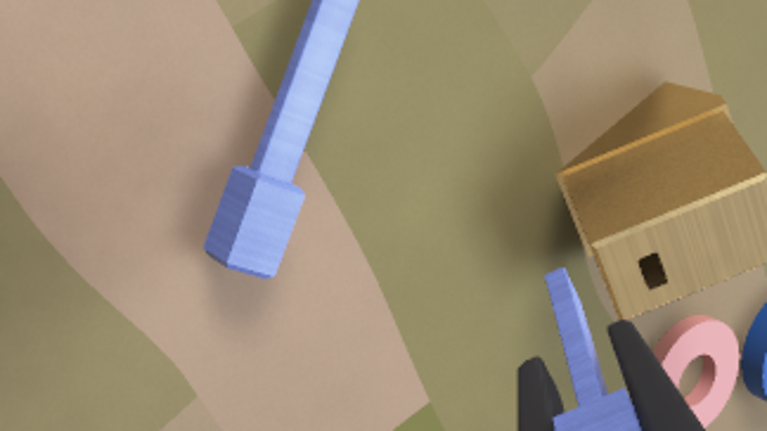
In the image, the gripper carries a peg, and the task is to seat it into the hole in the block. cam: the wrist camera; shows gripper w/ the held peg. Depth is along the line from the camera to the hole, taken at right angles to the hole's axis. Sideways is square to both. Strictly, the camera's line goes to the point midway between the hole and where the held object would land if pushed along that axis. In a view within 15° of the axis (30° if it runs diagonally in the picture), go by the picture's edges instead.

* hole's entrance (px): [652, 271]
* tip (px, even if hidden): [562, 287]
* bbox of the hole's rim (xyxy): [636, 251, 668, 290]
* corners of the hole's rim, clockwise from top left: [636, 259], [657, 251], [668, 282], [648, 290]
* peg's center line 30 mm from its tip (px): [592, 395]
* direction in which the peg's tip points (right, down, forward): [0.11, -0.49, 0.86]
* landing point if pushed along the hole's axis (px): [520, 170]
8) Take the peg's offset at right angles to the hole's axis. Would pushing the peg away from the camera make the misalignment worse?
No
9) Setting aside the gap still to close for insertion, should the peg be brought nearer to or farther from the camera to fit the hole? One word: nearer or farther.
farther
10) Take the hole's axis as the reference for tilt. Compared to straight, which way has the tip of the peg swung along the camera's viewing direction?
Away from the camera
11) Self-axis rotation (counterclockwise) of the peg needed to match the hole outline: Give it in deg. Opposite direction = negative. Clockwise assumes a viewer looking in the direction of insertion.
-3
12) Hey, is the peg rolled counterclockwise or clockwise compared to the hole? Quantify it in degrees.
counterclockwise, 3°
